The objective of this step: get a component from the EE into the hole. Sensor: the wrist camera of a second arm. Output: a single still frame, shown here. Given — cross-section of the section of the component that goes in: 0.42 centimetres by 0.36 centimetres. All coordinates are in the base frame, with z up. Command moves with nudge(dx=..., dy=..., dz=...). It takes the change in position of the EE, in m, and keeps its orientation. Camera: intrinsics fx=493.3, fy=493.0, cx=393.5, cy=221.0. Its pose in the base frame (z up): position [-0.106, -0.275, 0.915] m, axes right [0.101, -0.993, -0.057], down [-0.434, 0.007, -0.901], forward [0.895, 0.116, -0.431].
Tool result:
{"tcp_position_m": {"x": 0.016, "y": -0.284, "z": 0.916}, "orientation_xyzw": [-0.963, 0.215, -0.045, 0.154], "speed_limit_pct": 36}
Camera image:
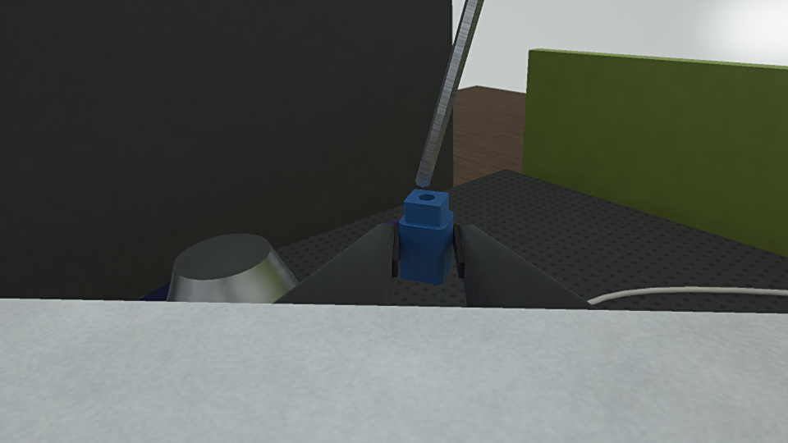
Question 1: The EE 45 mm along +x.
nudge(dx=0.045, dy=0.000, dz=0.000)

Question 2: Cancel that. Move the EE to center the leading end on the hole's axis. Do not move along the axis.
nudge(dx=-0.005, dy=-0.002, dz=0.000)

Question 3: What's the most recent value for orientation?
[-0.963, 0.215, -0.045, 0.154]
